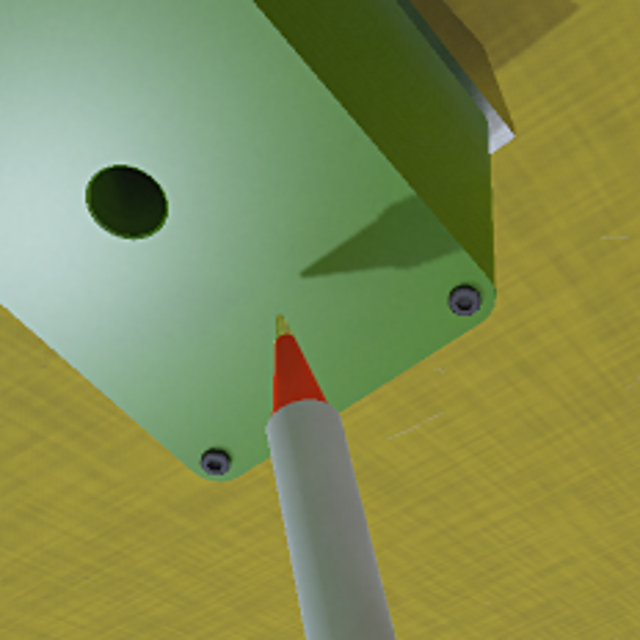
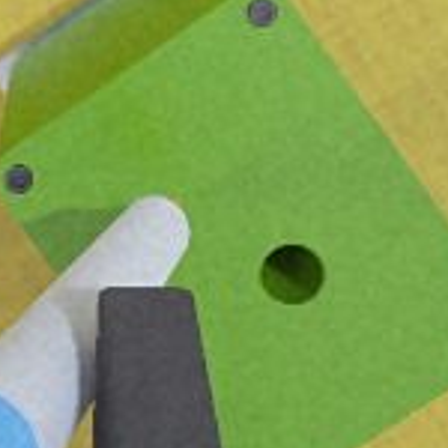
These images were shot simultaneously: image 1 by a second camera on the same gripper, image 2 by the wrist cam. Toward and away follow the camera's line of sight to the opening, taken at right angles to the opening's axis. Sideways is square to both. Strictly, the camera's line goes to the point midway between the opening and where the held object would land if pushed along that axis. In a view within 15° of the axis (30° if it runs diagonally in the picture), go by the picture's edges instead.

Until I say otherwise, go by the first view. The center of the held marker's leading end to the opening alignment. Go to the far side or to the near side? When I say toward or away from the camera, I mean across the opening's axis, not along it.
Near side
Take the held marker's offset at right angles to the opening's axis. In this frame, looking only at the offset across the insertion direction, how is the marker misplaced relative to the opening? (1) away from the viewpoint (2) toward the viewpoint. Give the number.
1
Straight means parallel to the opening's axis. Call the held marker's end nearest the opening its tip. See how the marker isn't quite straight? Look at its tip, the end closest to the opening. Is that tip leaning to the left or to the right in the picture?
Left
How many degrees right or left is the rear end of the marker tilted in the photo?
18° right.
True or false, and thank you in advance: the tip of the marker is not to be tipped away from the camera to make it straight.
False
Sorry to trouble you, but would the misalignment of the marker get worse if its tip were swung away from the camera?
No
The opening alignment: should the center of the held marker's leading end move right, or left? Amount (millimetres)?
Left, 28 mm
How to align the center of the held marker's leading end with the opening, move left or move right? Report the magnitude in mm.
Left, 28 mm
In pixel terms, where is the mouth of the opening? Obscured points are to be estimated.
(127, 203)
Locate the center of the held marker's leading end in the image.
(279, 316)
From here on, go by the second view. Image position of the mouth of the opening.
(292, 276)
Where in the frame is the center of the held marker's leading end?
(176, 203)
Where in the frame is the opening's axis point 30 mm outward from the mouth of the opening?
(330, 358)
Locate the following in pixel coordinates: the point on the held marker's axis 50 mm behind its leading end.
(127, 265)
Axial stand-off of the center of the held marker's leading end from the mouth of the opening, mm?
7 mm
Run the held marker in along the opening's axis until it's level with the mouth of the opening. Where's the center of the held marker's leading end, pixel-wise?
(172, 188)
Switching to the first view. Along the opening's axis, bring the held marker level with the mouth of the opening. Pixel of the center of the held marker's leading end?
(285, 293)
